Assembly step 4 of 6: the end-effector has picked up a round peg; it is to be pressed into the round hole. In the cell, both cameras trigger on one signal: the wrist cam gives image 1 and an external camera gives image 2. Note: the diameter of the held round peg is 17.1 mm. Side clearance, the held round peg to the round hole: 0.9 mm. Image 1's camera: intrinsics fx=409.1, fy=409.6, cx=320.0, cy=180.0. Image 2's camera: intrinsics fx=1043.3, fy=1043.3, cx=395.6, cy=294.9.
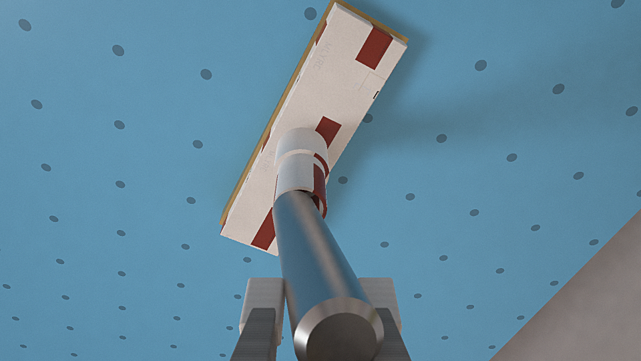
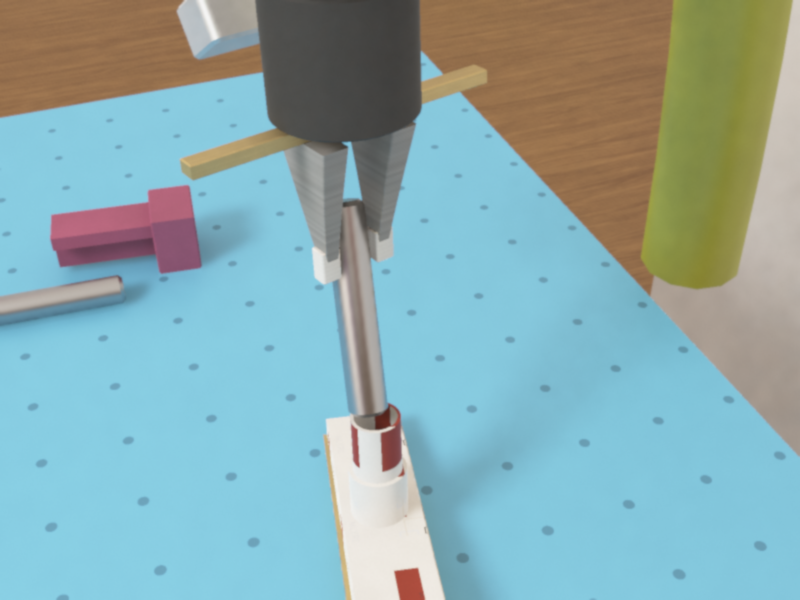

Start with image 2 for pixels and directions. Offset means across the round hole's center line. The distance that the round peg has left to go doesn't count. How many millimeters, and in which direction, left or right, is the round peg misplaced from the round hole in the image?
2.8 mm, left
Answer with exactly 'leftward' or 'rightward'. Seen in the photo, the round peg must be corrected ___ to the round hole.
rightward
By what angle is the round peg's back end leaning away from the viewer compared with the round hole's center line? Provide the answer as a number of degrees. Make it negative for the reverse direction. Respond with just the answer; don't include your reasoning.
20
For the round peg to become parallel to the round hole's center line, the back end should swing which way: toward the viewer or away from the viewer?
Toward
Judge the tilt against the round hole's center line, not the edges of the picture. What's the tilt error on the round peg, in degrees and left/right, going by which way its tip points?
4° right
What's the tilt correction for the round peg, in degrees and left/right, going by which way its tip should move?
4° left
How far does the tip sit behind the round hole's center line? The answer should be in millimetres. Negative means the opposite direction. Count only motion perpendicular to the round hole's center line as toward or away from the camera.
-0.2
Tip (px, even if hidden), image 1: (293, 210)
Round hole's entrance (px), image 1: (300, 209)
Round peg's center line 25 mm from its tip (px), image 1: (300, 230)
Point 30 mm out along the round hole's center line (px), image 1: (298, 260)
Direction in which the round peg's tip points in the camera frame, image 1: [-0.16, -0.20, 0.97]
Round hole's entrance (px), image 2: (375, 416)
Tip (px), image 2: (368, 412)
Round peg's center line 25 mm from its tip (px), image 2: (361, 356)
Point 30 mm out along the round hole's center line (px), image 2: (372, 359)
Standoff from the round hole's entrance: 2.5 mm
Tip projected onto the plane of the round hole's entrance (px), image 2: (368, 417)
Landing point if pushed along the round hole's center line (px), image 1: (293, 206)
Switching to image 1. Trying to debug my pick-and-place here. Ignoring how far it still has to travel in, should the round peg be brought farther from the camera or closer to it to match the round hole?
Farther
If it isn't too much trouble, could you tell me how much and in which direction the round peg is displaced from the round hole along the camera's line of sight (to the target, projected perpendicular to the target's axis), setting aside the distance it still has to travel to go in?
1.2 mm toward the camera
